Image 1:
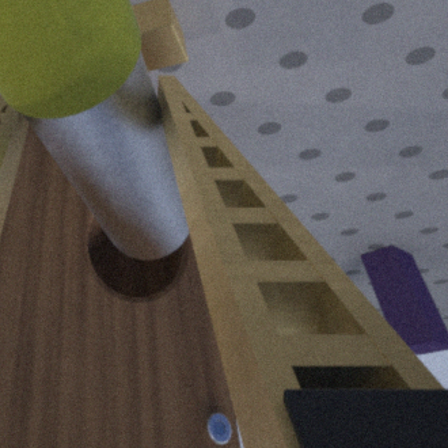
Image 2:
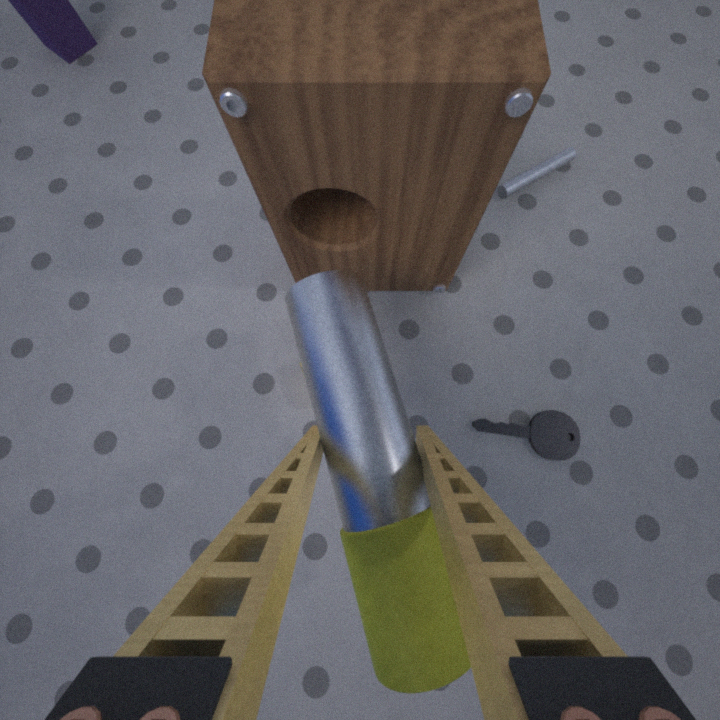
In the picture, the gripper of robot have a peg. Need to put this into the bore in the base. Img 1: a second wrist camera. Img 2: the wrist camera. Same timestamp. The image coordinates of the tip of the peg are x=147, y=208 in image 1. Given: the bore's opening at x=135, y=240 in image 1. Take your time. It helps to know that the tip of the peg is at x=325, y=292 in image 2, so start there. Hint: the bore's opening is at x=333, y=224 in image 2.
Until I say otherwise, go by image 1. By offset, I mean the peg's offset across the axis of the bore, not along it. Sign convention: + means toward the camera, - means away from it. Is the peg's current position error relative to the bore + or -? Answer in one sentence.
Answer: The error is +.
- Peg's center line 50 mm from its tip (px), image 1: x=102, y=120
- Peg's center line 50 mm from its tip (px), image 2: x=365, y=430
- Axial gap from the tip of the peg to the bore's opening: 29 mm
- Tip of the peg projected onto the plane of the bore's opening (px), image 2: x=327, y=221
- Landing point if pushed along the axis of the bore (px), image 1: x=141, y=245
